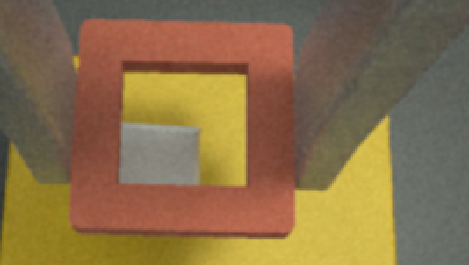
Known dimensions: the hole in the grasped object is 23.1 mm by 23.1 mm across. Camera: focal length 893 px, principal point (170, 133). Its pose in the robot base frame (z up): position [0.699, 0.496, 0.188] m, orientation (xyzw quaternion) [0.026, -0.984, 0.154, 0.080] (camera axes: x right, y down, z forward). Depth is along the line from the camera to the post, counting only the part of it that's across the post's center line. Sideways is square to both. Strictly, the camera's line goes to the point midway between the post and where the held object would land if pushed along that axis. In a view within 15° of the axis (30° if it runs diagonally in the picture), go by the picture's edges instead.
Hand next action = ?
Tilt the grasped object's back end 8.5° to the right and 5.2° further from the camera, pivoting on its bottom. Shift the grasped object 5 mm nearer to the camera. Then guide it straight on.

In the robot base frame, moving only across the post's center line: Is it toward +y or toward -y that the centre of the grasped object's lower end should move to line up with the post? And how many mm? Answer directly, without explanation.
+y, 4 mm

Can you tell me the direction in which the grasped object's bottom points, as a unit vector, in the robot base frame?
[-0.17, -0.01, -0.98]

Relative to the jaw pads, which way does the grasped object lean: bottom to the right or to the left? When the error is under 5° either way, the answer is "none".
none

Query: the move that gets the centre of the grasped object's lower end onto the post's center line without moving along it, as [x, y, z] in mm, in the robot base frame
[3.6, 3.9, 0.0]
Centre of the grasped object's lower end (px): (183, 132)
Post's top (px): (154, 167)
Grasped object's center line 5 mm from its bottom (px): (184, 123)
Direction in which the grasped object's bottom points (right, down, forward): [0.01, 0.30, 0.96]
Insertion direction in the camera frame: [-0.17, 0.30, 0.94]
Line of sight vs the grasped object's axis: 17.3°
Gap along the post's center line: 12 mm
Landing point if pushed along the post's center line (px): (173, 149)
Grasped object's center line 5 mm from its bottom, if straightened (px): (188, 123)
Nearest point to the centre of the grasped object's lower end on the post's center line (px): (164, 150)
